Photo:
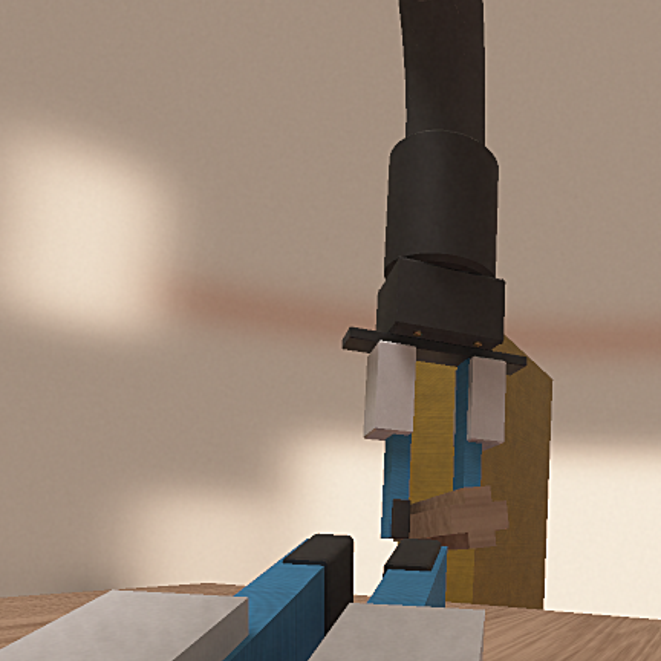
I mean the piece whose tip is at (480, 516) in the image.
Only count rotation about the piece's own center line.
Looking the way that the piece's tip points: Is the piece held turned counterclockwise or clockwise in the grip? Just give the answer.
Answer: clockwise
